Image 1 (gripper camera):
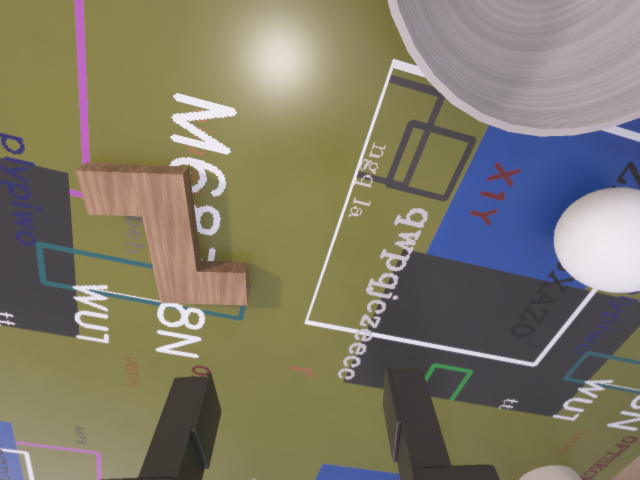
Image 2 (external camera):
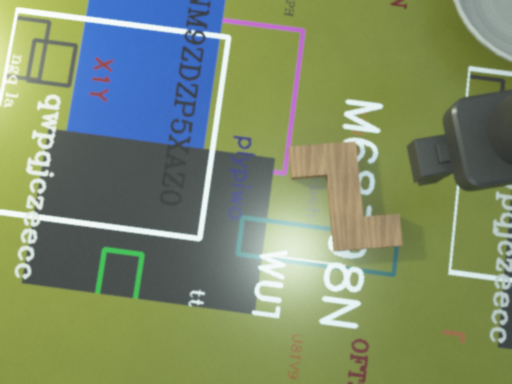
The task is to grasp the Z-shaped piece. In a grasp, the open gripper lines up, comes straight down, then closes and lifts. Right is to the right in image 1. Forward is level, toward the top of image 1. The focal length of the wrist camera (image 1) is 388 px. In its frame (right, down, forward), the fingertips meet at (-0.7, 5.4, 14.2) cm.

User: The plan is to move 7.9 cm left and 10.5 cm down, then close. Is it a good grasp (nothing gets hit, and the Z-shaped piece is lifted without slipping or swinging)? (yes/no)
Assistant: yes
